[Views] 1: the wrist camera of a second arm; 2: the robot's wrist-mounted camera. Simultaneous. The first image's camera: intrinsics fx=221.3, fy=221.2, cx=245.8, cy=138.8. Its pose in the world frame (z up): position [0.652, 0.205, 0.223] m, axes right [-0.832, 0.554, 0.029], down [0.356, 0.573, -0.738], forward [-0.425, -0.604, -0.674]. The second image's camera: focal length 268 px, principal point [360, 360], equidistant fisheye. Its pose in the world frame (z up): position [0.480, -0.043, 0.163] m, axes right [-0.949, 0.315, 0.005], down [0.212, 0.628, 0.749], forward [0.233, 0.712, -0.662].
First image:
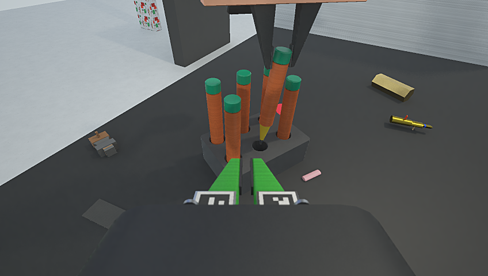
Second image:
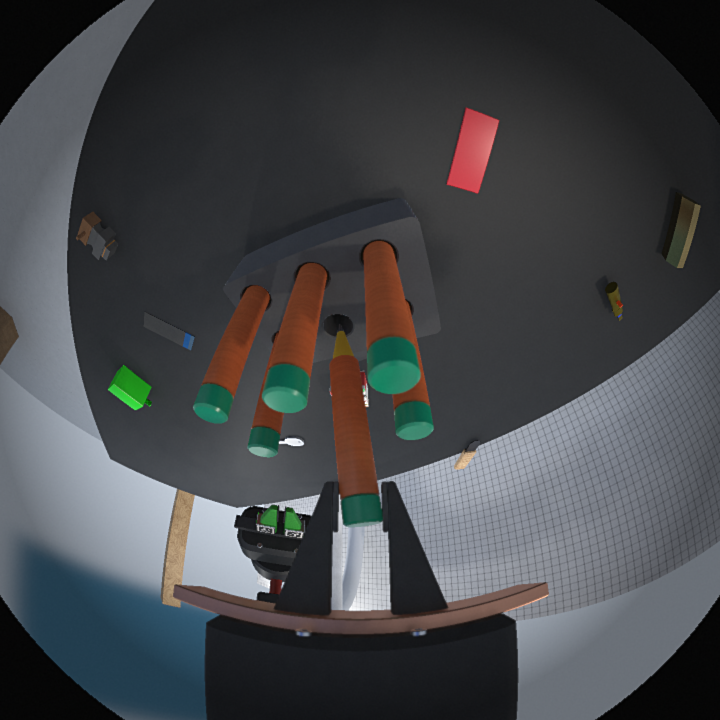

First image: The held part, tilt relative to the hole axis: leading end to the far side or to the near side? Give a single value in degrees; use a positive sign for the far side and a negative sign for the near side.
-3
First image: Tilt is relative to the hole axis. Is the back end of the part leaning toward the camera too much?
No
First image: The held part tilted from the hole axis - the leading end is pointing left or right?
Left
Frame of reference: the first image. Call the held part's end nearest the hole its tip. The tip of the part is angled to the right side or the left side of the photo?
It is angled to the left side.
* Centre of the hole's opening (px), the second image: [337, 326]
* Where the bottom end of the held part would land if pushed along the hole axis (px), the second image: [340, 324]
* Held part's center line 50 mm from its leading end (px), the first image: [268, 109]
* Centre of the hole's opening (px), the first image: [259, 145]
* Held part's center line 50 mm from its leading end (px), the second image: [347, 391]
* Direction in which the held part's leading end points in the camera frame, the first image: [-0.14, 0.75, 0.64]
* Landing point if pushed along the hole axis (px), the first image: [260, 144]
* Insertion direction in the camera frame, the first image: [-0.03, 0.74, 0.67]
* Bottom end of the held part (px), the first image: [260, 144]
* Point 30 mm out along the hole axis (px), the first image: [261, 125]
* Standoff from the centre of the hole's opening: 0 mm
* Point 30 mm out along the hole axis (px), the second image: [335, 363]
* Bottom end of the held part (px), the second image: [339, 325]
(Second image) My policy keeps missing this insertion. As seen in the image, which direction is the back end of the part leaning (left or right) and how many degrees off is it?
Right, 7 degrees
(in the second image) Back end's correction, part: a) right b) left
b
